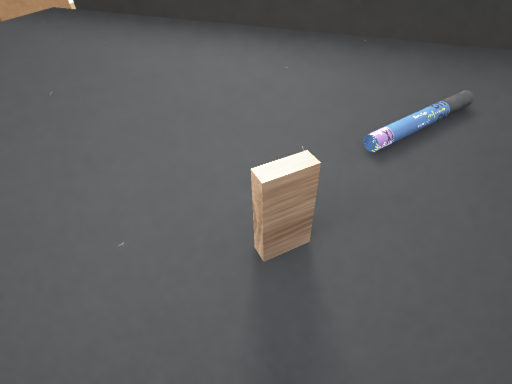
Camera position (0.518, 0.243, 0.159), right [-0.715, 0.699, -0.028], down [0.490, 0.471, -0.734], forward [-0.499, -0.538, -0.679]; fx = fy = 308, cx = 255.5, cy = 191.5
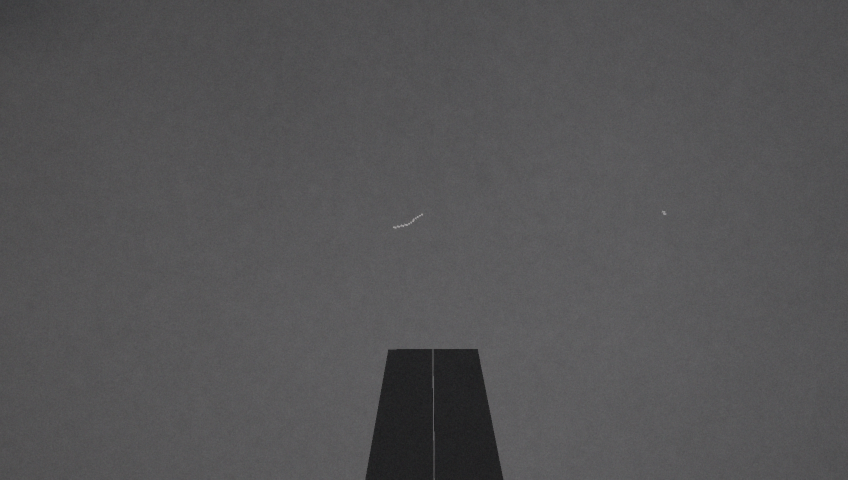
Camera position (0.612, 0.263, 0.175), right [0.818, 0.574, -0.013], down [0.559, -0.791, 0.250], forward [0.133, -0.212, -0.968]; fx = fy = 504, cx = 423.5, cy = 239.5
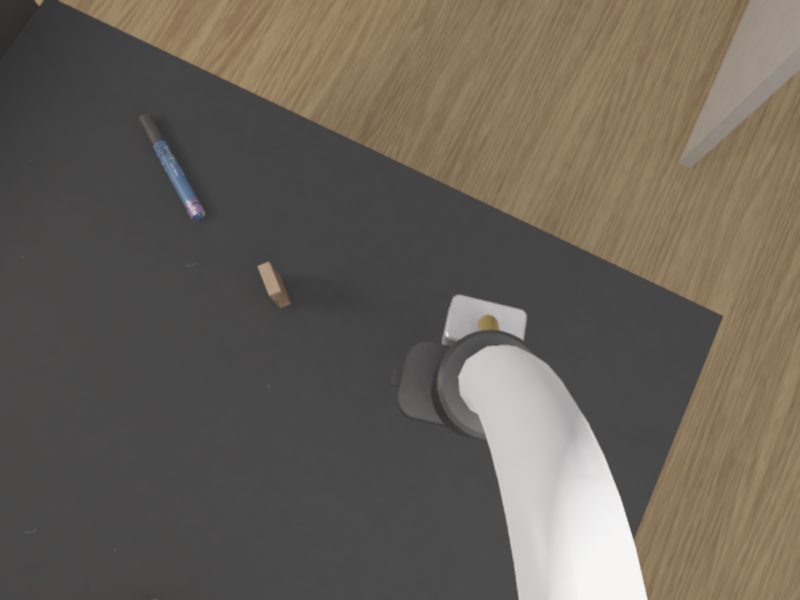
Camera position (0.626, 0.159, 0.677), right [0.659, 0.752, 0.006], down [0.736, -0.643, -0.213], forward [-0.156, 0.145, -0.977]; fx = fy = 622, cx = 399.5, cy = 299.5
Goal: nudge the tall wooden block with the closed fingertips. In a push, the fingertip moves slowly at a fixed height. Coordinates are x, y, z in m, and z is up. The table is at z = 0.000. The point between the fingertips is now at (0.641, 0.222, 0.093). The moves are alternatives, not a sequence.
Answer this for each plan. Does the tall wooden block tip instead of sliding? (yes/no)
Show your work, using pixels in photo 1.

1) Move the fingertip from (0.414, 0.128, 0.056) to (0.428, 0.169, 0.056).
Center of mass: (283, 209)
Path: (249, 142) to (286, 185)
The push is 0.056 m up, and the edge of the base is 0.006 m past the center of mass.
Tipping takes table friction over about 0.1, and most tables have more.
Answer: yes

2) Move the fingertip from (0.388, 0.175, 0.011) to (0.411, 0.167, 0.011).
Center of mass: (283, 209)
Path: (330, 211) to (300, 224)
The push is 0.011 m up, and the edge of the base is 0.017 m past the center of mass.
Tipping takes table friction over about 1.5, and most tables have less.
Answer: no

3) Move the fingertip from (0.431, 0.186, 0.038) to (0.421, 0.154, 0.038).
Center of mass: (283, 209)
Path: (307, 229) to (273, 189)
The push is 0.038 m up, and the edge of the base is 0.006 m past the center of mass.
Tipping takes table friction over about 0.2, and most tables have more.
Answer: yes

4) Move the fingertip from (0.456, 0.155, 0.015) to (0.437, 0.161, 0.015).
Center of mass: (283, 209)
Path: (233, 250) to (263, 237)
The push is 0.015 m up, and the edge of the base is 0.017 m past the center of mass.
Tipping takes table friction over about 1.1, and most tables have less.
Answer: no
